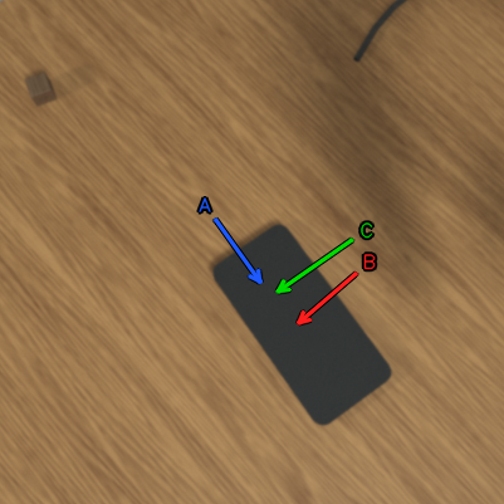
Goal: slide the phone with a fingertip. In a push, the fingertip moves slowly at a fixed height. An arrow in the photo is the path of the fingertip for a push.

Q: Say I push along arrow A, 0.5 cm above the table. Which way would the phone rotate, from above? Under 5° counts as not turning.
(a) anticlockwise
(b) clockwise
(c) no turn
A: c
